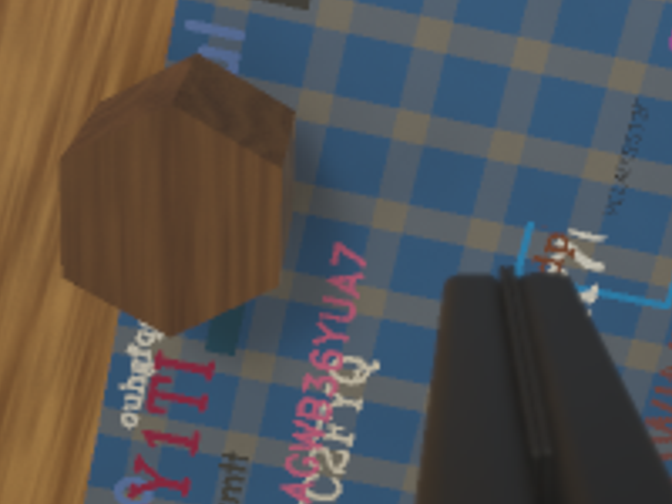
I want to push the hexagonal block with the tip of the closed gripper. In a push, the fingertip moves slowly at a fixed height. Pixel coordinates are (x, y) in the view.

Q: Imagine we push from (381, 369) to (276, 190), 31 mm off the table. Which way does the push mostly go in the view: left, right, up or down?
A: up

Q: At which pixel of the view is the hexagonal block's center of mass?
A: (184, 189)

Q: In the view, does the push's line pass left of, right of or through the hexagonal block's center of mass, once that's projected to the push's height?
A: Right of it

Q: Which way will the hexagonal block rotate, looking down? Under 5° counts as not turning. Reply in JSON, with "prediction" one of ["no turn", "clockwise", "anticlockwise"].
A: {"prediction": "anticlockwise"}
